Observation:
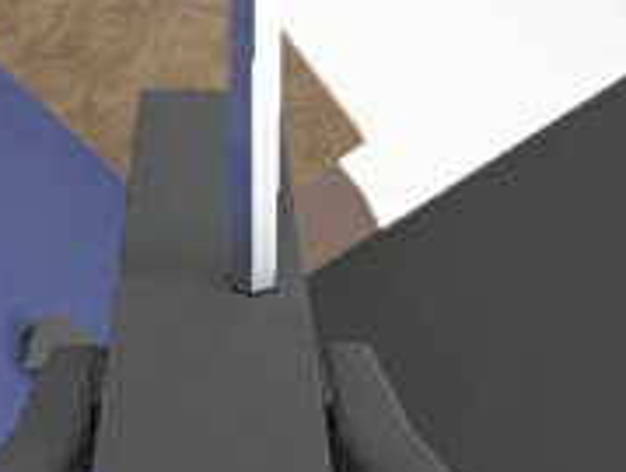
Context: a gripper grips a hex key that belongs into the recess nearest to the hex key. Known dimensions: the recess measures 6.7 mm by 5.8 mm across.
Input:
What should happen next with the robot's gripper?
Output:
Twist the hex key 3 degrees counterclockwise, as seen from its rear end. Then push it straight in.
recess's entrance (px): (253, 283)
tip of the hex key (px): (253, 281)
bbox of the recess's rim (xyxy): [229, 270, 276, 296]
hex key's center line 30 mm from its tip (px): (255, 44)
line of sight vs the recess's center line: 59 degrees
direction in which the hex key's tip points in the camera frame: [0.00, 0.81, 0.58]
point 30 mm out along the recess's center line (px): (257, 47)
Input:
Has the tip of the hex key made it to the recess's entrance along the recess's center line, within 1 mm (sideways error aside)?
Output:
yes
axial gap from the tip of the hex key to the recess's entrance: 0.2 mm
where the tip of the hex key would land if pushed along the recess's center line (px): (253, 283)
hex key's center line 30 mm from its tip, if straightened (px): (257, 45)
